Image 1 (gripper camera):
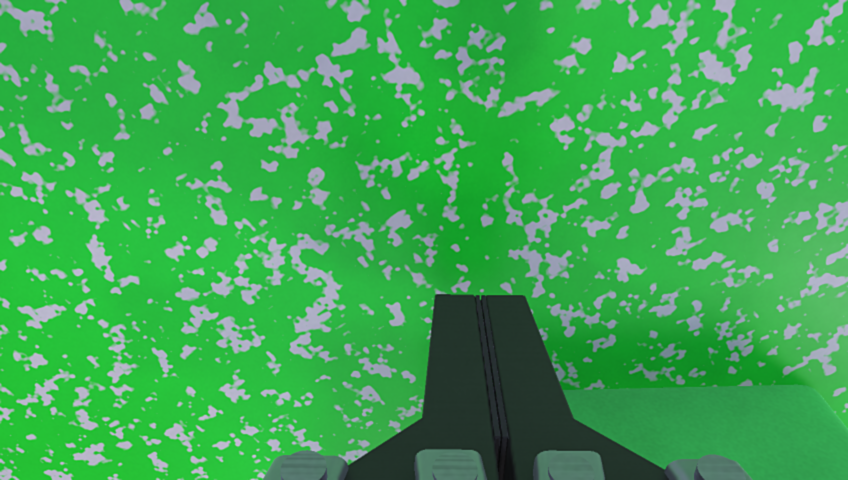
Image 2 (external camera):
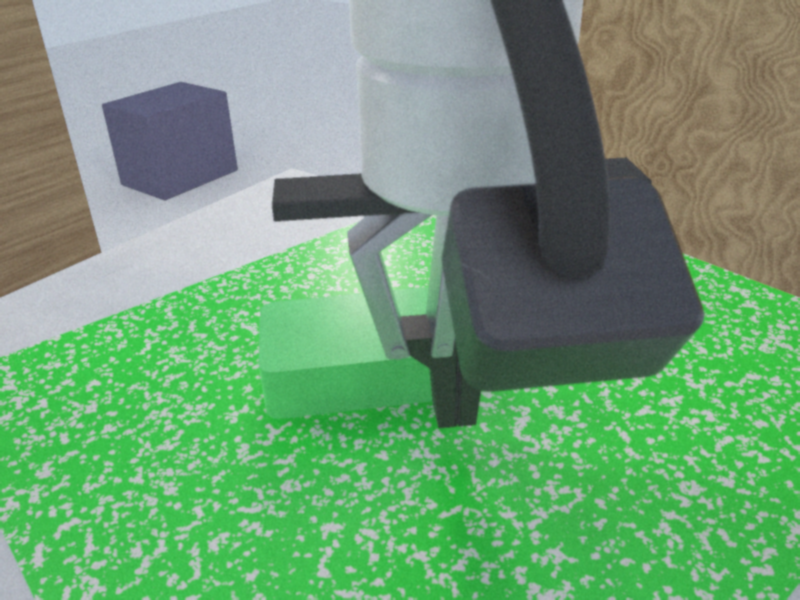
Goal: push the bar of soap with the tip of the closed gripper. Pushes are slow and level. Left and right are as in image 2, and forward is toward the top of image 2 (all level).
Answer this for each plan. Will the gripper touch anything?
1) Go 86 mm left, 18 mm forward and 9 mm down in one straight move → Yes.
